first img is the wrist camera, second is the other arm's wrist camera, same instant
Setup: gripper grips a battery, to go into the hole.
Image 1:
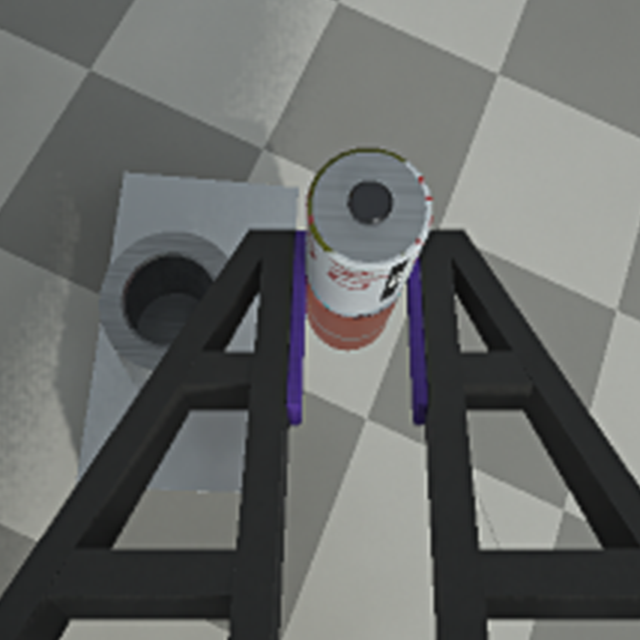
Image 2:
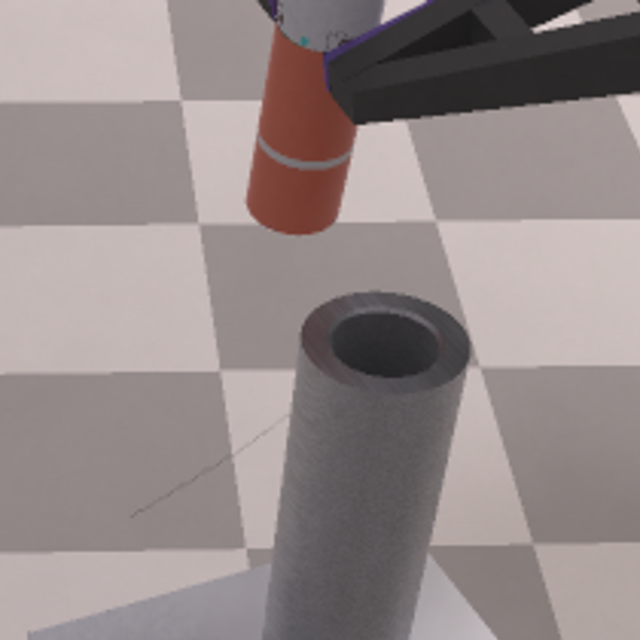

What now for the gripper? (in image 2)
Swing the battery's back end 4° left and 6° away from the camera, pivoting on its tip. Shift the battery 0.0119 m right and 0.0190 m towards the camera. Then slide it straight in.
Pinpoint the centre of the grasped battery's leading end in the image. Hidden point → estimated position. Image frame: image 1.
(347, 308)
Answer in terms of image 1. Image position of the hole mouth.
(171, 299)
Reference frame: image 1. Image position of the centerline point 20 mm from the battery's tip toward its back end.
(355, 273)
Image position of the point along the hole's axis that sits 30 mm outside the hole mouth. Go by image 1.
(163, 237)
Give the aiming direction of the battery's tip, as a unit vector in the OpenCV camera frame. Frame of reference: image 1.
[-0.05, 0.42, 0.91]
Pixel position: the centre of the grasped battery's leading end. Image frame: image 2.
(292, 207)
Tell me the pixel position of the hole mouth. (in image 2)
(385, 341)
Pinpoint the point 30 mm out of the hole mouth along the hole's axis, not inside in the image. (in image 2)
(431, 73)
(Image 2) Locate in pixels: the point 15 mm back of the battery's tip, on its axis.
(314, 90)
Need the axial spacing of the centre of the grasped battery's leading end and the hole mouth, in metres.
0.0028 m
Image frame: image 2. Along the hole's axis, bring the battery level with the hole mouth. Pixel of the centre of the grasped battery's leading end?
(289, 228)
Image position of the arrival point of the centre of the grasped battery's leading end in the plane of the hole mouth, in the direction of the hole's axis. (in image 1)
(344, 312)
